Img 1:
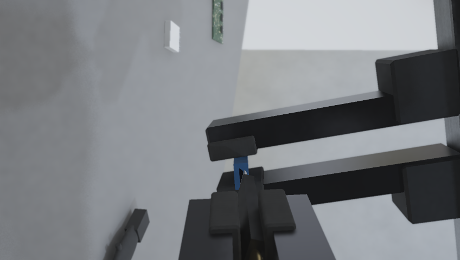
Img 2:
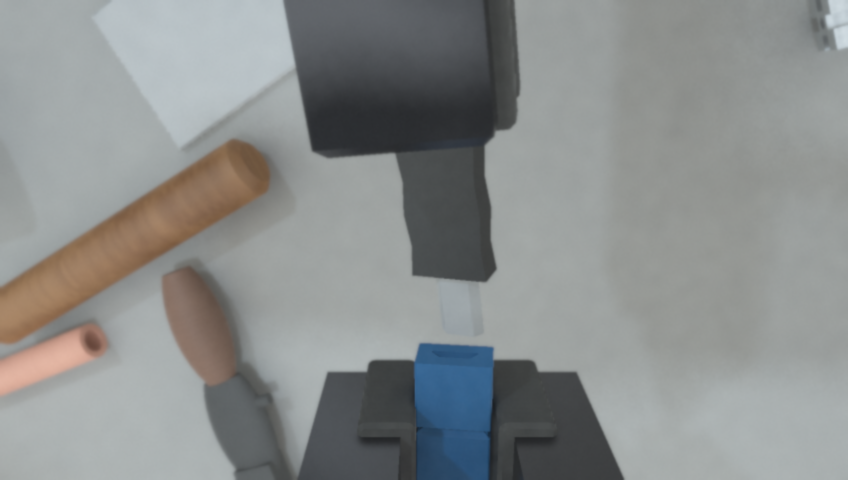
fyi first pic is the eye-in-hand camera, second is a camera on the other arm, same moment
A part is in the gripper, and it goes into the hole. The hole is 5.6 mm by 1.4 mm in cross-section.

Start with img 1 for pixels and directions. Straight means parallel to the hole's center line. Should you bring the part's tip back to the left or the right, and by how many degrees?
The right, 3°
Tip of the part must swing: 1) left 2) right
2
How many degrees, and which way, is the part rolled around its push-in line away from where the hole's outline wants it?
19° clockwise.
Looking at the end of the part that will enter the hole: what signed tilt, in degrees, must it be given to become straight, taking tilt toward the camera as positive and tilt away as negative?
-6°
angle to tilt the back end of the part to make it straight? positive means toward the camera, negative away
+6°
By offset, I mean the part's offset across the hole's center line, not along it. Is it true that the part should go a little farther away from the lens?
Yes
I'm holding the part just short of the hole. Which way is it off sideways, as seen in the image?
Right.
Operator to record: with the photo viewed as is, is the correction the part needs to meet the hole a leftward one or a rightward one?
Leftward
